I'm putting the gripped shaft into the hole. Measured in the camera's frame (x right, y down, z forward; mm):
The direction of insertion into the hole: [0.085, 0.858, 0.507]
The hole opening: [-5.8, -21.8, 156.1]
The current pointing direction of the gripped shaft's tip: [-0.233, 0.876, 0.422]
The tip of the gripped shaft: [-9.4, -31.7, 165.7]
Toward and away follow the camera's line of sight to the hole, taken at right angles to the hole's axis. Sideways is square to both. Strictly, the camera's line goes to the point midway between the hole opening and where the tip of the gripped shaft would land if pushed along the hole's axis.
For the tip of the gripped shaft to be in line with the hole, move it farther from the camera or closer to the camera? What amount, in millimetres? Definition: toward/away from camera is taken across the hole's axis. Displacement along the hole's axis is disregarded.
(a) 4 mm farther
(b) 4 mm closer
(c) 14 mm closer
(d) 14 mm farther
c
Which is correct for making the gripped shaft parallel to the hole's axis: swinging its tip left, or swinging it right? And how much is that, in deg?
Right, 19 deg
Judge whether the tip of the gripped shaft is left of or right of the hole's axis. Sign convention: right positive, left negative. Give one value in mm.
-2
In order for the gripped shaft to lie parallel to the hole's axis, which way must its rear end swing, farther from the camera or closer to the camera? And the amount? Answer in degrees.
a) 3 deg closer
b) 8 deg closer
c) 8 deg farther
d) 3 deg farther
a
